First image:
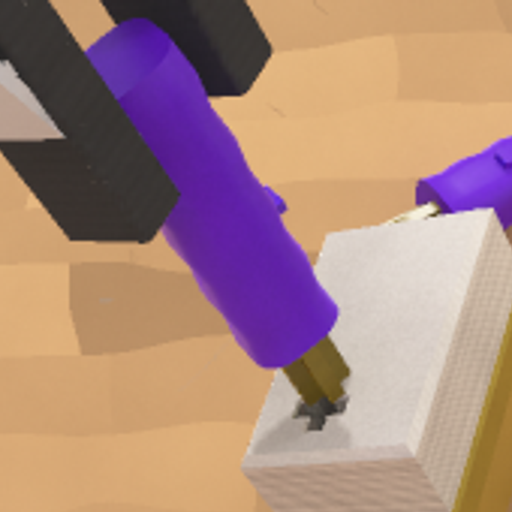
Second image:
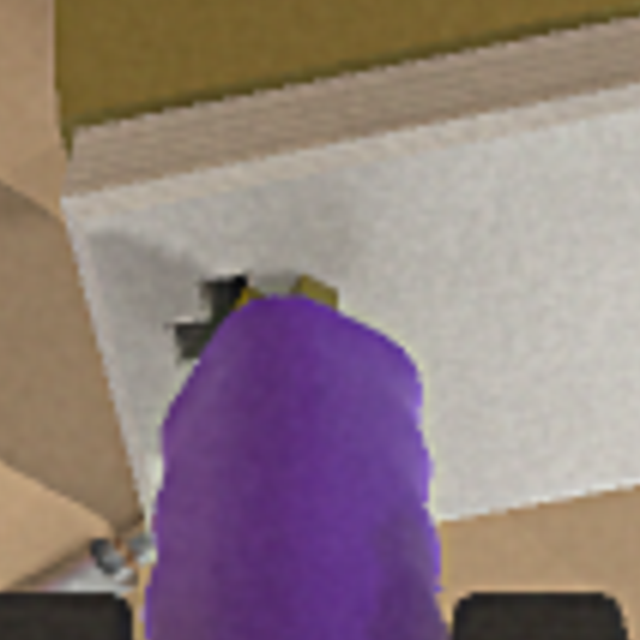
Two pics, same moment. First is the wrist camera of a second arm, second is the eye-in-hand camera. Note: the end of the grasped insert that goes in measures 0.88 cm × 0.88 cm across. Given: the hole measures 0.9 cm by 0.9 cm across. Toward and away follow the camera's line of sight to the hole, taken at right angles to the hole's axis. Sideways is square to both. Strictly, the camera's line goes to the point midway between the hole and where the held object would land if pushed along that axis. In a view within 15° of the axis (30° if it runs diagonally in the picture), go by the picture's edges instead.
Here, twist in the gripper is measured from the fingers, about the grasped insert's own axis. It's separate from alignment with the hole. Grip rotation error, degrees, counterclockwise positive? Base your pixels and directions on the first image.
-29°
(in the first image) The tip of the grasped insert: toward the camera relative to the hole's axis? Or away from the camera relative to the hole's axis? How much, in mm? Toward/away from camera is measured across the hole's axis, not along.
3.0 mm away
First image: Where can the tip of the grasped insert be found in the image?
(327, 386)
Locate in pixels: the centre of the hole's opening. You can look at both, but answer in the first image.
(320, 406)
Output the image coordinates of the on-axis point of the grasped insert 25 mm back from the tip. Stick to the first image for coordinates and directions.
(254, 274)
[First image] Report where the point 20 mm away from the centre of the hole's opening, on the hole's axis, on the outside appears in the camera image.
(261, 319)
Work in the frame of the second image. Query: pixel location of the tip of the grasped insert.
(290, 325)
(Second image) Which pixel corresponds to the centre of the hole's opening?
(237, 334)
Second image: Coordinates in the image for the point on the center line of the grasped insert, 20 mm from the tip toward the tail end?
(290, 456)
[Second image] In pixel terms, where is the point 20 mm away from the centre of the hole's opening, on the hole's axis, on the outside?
(231, 464)
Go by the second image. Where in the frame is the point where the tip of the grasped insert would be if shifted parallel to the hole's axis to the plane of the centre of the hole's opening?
(290, 324)
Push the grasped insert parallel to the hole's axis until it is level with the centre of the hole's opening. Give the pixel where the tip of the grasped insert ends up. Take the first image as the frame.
(327, 387)
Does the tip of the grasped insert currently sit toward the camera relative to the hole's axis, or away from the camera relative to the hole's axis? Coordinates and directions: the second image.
toward
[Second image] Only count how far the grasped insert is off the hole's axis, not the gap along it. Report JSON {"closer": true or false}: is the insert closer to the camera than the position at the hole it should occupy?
{"closer": true}
